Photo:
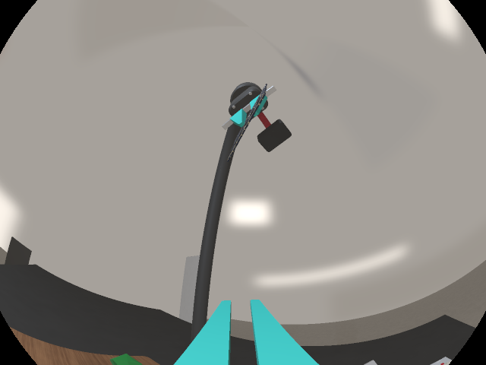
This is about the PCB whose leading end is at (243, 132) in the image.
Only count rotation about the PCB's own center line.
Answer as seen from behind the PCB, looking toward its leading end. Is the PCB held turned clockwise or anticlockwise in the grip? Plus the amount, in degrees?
24° clockwise
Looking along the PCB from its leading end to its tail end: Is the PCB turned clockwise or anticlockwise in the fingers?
anticlockwise
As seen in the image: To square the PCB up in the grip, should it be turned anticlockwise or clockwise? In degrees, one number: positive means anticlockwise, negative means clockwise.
-24
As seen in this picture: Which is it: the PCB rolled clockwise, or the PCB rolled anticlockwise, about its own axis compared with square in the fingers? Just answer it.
anticlockwise
